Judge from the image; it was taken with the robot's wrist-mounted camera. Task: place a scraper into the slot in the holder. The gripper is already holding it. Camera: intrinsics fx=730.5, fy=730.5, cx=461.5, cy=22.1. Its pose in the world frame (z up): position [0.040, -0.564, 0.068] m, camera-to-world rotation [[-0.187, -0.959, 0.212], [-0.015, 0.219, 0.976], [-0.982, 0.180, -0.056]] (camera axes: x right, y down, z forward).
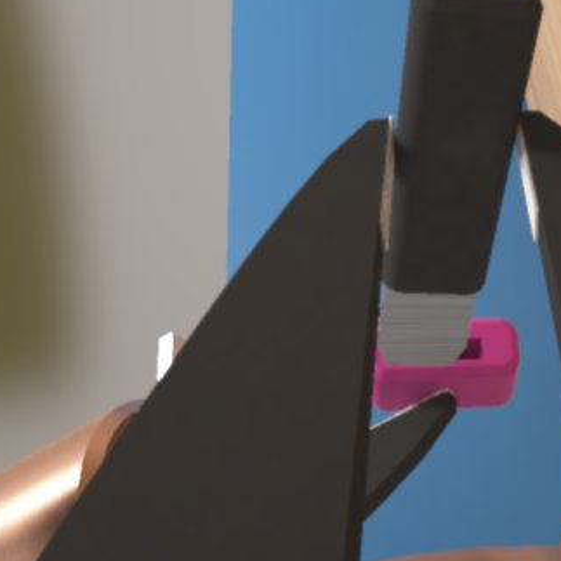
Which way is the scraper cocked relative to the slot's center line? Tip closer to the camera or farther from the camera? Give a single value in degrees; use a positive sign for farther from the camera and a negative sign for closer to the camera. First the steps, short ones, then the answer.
Tip at x=418, y=363
50 mm back along its center line: x=442, y=214
If it were straight, that would be at x=416, y=260
The difference has a component of 50.4 px farther from the camera
At about 4.44 px/mm, that's 50.4 / 4.44 = 11.4 mm
Its back end leans asin(11.4 / 50) = 13° that way, so its tip points closer to the camera
Final answer: -13
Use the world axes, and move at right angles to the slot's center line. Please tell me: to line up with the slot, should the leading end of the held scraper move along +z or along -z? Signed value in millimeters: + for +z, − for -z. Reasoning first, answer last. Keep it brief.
Move right ≈ 5.1 mm, along [-0.18, 0.03, -0.98]
Move farther from the camera ≈ 12.4 mm, along [0.82, 0.56, -0.14]
z: 5.1 × -0.98 + 12.4 × -0.14 = -6.7 mm
Final answer: -6.7
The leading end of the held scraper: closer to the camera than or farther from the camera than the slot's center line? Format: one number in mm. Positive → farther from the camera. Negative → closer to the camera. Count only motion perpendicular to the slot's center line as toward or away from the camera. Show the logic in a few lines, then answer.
Tip at x=418, y=363, slot at x=438, y=349
Gap along the axis ≈ 22.3 mm
Pushed straight in, it lands at x=419, y=397
Its miss has a component of 47.5 px closer to the camera
Scale that way ≈ 3.83 px/mm
Offset = 47.5 / 3.83 = 12.4 mm
Final answer: -12.4
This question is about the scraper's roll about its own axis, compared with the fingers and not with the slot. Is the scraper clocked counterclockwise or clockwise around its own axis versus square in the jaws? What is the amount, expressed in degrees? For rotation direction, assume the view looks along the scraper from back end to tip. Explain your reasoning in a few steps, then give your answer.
Across its tip, its midline runs from x=385, y=363 to x=450, y=364
Square in the fingers, that would run from x=385, y=362 to x=450, y=364
So it's rolled about 2° counterclockwise
Final answer: 2° counterclockwise
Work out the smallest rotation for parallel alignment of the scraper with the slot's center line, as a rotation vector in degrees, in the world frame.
[-7, -3, -12]
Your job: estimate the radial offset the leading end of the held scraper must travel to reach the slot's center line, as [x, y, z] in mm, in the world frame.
[9.3, 7.1, -6.7]
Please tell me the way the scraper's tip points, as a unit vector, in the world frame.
[-0.69, 0.67, 0.25]
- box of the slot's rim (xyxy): [392, 337, 483, 362]
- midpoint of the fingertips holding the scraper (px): x=454, y=124
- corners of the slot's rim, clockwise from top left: x=393, y=340, x=482, y=337, x=483, y=358, x=392, y=362
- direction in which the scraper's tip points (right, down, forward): [-0.13, 0.86, 0.50]
